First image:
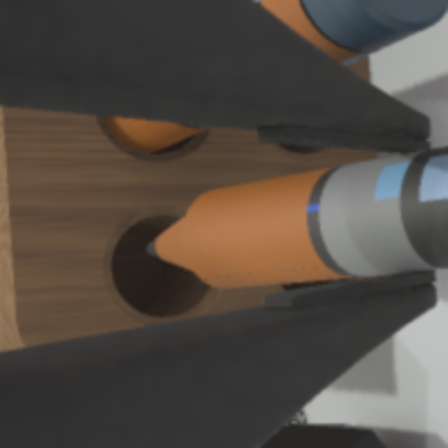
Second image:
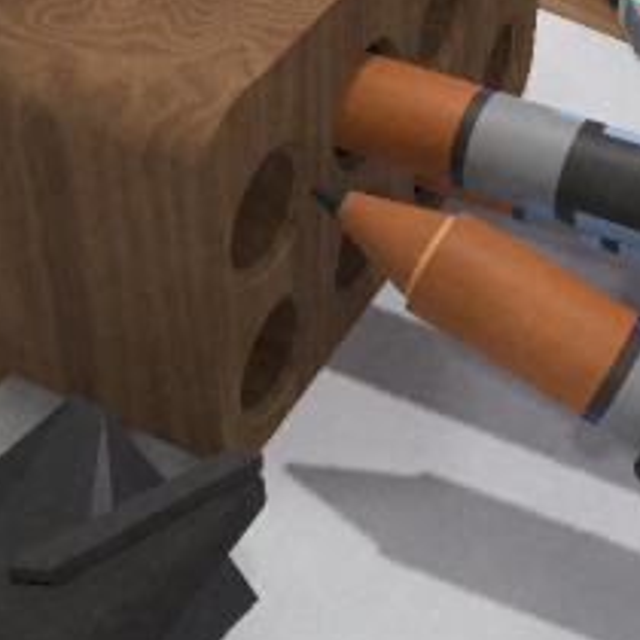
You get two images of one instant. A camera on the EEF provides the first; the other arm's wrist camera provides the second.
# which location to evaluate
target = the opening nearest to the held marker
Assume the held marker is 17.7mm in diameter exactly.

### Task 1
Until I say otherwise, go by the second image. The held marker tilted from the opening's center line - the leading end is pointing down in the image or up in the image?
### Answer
up
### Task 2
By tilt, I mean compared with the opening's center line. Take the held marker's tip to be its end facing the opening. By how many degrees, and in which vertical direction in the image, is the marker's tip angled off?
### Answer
11° up
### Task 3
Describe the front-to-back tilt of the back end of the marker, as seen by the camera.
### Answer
Leaning away from the camera
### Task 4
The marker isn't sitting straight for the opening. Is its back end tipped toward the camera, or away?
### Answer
Away
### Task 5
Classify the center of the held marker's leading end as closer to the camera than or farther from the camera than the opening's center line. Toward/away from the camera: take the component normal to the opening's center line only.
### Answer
closer
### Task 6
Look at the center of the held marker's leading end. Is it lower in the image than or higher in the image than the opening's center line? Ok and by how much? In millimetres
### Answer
higher, 5.9 mm
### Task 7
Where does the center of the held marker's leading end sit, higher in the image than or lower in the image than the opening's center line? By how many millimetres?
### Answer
higher, 5.9 mm
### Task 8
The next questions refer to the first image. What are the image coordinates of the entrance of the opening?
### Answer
(168, 265)
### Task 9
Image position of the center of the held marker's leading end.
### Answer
(150, 248)
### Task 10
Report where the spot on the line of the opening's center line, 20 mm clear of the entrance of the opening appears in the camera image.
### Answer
(206, 258)
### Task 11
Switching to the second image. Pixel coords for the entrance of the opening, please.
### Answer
(271, 212)
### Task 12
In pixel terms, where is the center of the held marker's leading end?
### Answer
(314, 187)
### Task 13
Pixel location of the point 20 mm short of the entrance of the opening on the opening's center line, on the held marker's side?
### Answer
(384, 253)
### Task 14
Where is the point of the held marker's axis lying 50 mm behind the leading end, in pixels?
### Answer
(595, 356)
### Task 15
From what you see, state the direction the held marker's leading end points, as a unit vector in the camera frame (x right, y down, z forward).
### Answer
[-0.85, -0.50, 0.19]
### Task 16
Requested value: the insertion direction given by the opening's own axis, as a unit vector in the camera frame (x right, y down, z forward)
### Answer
[-0.89, -0.29, 0.37]
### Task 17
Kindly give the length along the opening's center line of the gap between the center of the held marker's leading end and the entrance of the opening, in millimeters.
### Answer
6.0 mm
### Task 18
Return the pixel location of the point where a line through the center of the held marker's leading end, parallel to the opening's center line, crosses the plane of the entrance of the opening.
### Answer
(281, 176)
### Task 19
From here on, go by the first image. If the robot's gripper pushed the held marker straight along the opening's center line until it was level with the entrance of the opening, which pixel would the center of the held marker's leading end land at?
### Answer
(140, 251)
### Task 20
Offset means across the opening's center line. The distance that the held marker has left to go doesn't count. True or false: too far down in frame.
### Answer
False
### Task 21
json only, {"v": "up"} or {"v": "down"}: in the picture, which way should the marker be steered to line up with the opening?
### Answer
{"v": "down"}
